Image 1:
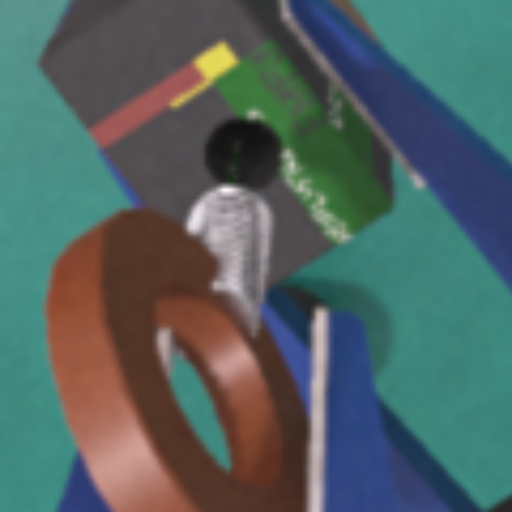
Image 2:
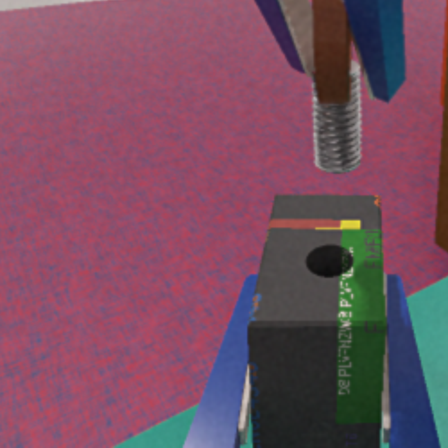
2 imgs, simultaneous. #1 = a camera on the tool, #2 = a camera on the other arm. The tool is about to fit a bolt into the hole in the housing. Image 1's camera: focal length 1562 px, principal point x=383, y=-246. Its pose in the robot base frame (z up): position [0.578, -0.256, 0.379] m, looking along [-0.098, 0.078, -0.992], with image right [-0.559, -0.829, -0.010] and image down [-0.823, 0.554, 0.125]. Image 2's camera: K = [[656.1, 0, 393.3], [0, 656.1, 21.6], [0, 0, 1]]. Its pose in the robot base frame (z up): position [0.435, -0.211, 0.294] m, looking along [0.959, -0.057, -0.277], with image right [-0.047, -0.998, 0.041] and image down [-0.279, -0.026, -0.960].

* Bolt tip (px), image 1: x=232, y=224
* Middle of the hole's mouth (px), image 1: x=244, y=154
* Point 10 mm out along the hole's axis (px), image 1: x=238, y=198
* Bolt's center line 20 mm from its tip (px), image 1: x=206, y=343
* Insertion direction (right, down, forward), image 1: [-0.03, -0.18, 0.98]
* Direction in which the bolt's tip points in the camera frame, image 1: [0.01, -0.18, 0.98]
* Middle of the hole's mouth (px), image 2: x=329, y=260
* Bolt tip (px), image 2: x=337, y=162
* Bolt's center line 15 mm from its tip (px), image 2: x=336, y=81
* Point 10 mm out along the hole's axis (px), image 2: x=330, y=213
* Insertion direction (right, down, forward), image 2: [-0.04, 0.94, 0.34]
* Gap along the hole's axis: 19 mm
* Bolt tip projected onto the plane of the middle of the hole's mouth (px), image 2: x=336, y=254
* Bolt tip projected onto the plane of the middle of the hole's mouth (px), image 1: x=244, y=136
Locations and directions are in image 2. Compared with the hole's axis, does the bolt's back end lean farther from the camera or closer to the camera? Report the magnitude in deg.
1 degree farther
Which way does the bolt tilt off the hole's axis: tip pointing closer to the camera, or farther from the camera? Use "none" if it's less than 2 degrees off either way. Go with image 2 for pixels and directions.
none
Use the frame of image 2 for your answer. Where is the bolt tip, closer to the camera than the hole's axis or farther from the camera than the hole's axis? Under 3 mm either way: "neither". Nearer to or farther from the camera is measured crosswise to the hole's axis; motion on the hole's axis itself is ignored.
neither
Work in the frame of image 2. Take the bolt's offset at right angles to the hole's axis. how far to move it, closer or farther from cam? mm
closer, 2 mm
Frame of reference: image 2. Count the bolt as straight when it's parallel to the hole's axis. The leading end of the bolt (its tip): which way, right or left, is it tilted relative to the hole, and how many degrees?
Right, 2°
